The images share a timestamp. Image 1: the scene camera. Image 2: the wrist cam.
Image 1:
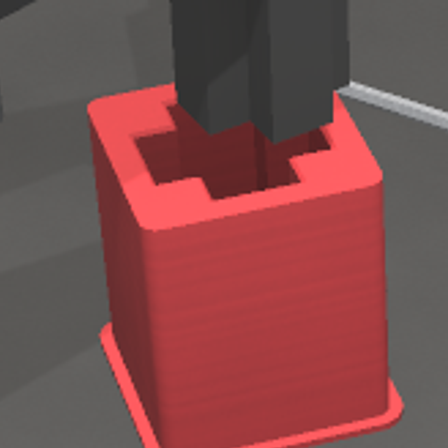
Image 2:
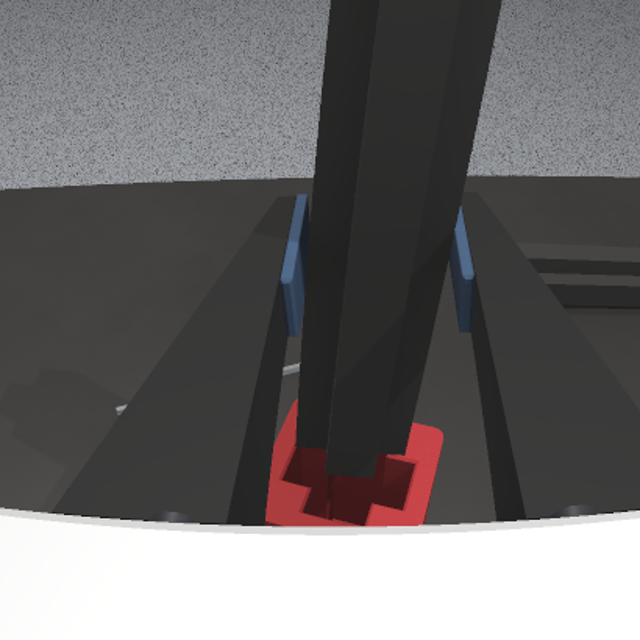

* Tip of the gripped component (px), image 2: (350, 433)
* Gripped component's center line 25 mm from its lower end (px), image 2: (362, 350)
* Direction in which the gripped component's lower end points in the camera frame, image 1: [0.02, 0.69, 0.72]
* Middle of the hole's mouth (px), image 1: (232, 140)
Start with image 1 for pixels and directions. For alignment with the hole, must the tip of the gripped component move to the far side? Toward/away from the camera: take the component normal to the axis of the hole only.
No
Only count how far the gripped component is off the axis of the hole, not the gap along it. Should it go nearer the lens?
Yes
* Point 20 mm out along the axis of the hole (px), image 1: (223, 21)
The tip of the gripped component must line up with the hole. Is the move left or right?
Left
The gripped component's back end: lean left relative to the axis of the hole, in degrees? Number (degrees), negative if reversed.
-1
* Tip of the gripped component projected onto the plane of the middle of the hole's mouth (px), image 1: (265, 128)
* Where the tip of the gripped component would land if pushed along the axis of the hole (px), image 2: (349, 450)
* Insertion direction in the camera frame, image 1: [0.05, 0.72, 0.69]
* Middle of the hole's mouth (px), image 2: (349, 470)
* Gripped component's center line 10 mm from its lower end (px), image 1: (260, 34)
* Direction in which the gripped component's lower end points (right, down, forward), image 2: [-0.13, 0.81, 0.57]
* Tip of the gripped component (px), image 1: (262, 93)
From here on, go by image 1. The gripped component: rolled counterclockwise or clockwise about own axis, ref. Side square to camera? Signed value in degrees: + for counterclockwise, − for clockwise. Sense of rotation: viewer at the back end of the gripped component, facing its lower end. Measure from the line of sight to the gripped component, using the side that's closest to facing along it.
29
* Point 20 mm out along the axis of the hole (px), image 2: (354, 409)
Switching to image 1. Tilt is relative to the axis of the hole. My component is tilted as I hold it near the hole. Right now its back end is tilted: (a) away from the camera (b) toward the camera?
b
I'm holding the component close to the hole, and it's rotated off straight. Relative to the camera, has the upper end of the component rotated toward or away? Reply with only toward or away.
toward
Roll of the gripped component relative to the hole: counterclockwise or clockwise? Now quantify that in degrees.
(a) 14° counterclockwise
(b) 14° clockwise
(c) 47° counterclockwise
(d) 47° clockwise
a
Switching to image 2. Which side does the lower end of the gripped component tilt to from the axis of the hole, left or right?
Left
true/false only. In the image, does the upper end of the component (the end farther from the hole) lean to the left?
false
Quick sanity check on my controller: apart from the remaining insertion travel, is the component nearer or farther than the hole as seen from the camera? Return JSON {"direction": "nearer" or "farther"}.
{"direction": "farther"}
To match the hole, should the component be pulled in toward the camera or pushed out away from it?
Pulled in
